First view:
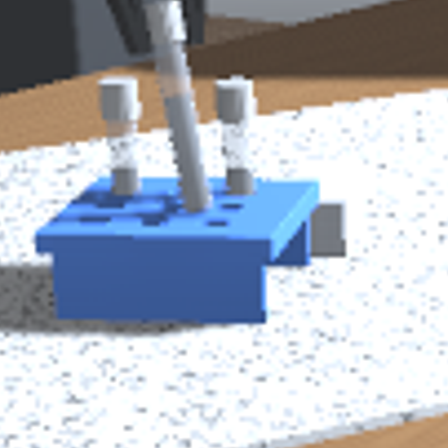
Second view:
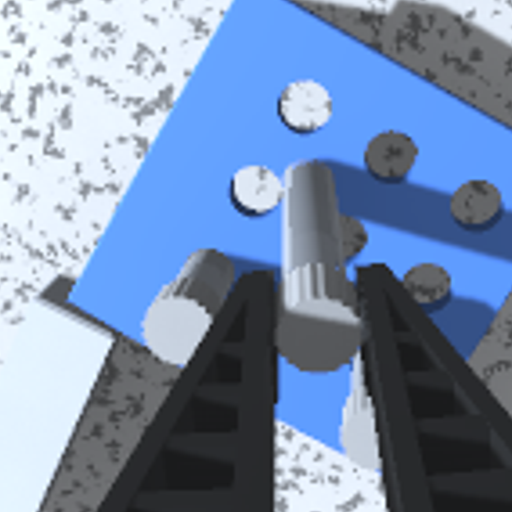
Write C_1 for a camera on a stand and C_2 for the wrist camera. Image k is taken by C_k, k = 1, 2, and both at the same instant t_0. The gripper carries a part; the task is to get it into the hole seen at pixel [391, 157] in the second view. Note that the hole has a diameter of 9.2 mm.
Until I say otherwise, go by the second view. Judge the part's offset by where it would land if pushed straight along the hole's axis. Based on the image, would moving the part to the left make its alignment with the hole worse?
Yes
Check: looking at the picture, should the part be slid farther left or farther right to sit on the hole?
Farther right
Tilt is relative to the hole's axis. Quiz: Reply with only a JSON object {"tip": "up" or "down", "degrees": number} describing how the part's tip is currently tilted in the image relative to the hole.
{"tip": "up", "degrees": 9}
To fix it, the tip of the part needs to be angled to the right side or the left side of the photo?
It needs to be angled to the right side.
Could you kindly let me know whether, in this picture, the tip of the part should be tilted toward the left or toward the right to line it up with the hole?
The tip should be tilted toward the right.
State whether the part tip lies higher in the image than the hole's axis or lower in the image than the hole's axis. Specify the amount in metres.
0.0037 m lower
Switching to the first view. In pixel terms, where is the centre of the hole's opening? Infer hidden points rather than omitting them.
(153, 221)
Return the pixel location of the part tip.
(198, 209)
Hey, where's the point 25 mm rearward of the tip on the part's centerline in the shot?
(181, 118)
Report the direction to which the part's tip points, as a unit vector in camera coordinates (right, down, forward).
[0.15, 0.93, 0.34]
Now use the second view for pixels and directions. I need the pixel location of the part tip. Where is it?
(308, 180)
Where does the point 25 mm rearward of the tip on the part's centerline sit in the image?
(312, 238)
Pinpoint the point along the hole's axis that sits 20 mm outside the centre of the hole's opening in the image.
(392, 180)
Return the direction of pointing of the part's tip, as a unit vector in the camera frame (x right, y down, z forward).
[-0.08, -0.21, 0.97]
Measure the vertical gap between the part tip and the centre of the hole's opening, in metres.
0.0008
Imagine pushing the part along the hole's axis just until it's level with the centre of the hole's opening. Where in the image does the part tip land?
(308, 179)
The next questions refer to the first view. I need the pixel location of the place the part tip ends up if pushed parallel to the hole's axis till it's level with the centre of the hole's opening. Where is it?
(198, 212)
